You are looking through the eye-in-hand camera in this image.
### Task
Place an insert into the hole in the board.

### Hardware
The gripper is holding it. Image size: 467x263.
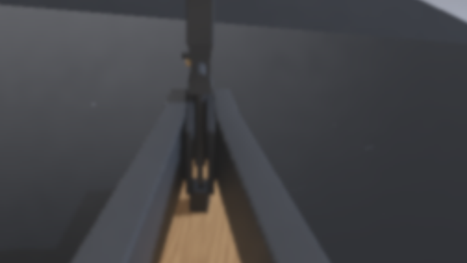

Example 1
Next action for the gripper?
Twist the insert 7 deg clockwise, as seen from its top. Then guide it straight in.
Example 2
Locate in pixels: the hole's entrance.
(200, 184)
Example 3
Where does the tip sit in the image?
(200, 180)
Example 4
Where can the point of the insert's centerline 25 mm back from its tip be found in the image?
(200, 105)
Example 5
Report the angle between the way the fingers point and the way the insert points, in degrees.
90 deg
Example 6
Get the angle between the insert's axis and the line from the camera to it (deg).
59 deg
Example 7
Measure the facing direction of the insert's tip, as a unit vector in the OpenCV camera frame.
[0.00, 0.93, 0.36]
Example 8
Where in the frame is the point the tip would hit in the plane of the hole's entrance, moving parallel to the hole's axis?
(200, 184)
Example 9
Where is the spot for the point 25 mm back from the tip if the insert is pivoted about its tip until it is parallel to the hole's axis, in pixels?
(200, 105)
